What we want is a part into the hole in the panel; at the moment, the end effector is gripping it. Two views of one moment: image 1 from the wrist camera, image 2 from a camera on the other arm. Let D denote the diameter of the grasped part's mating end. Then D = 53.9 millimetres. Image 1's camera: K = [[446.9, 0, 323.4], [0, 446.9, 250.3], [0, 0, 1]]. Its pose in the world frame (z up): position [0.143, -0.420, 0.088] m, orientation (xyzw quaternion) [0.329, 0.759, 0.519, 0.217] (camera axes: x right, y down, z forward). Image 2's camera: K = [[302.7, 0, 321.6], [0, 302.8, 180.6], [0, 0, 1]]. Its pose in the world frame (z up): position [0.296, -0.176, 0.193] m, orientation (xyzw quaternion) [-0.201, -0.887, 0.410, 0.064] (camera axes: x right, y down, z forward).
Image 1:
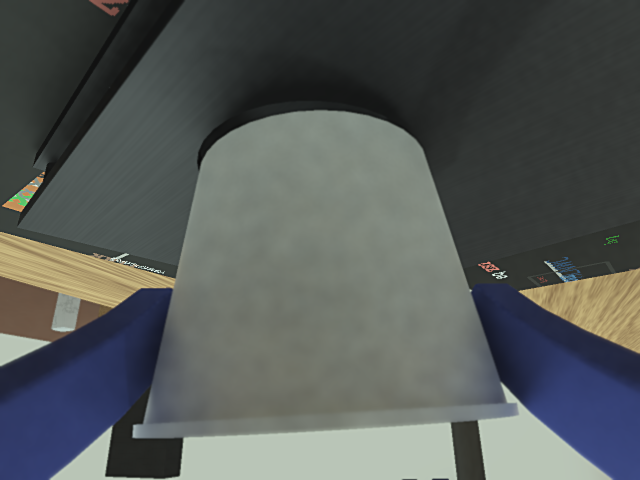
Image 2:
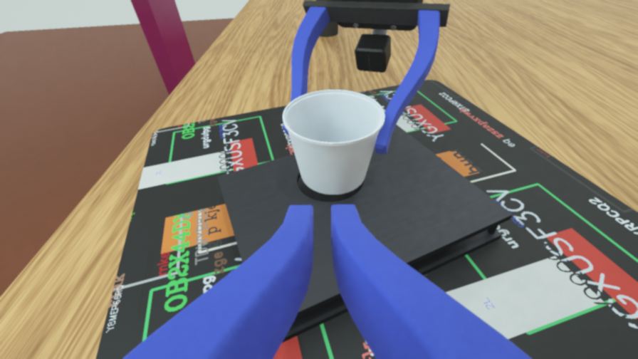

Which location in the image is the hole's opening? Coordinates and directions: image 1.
[310, 175]
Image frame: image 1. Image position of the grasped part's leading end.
[314, 180]
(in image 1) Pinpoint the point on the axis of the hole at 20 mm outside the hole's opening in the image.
[310, 247]
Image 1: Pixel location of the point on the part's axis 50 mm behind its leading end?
[325, 395]
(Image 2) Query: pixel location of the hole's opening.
[330, 178]
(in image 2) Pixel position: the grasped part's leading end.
[333, 171]
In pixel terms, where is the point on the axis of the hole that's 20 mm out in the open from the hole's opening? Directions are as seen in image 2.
[329, 159]
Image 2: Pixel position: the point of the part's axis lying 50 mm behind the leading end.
[333, 120]
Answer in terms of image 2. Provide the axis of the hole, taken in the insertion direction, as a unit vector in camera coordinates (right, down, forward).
[0.05, 0.75, 0.65]
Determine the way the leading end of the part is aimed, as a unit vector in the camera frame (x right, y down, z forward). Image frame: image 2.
[0.02, 0.73, 0.68]
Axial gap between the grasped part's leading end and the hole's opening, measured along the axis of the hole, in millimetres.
4.1 mm
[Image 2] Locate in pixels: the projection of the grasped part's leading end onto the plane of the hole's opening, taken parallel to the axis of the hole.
[333, 175]
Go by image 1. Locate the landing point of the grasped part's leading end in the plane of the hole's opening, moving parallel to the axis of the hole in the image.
[314, 166]
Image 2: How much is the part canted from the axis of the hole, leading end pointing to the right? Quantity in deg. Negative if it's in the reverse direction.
-2
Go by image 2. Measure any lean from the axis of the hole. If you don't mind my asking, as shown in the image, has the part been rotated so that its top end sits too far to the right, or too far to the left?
Its top end sits 2° too far to the right.
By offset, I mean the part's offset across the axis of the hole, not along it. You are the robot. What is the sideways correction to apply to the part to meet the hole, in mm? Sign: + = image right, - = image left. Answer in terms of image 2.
-2.5 mm
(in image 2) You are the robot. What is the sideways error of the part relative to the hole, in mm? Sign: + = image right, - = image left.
+2.5 mm
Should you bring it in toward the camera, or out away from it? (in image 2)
In toward the camera
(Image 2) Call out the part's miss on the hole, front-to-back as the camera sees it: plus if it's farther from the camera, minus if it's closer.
+3.5 mm
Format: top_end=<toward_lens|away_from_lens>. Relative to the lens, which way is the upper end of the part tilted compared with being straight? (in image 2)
top_end=toward_lens
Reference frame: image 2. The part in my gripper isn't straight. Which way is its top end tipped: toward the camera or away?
Toward the camera.
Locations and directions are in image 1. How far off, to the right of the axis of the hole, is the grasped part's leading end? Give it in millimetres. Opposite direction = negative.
0.9
